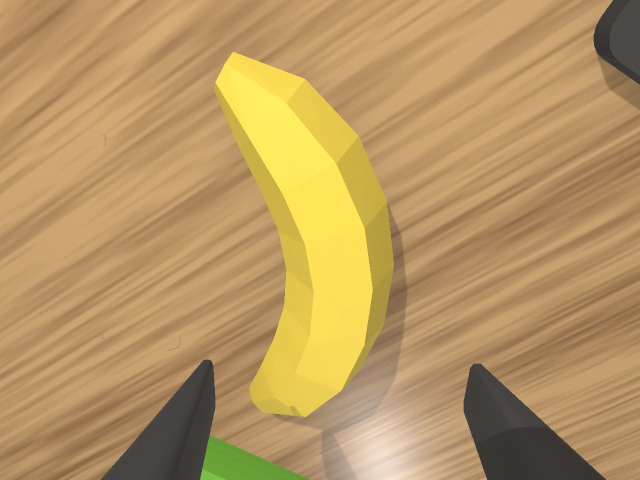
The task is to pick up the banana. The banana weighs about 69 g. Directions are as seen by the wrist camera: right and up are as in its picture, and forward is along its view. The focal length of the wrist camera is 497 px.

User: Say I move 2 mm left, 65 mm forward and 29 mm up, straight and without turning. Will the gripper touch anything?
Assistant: Yes.
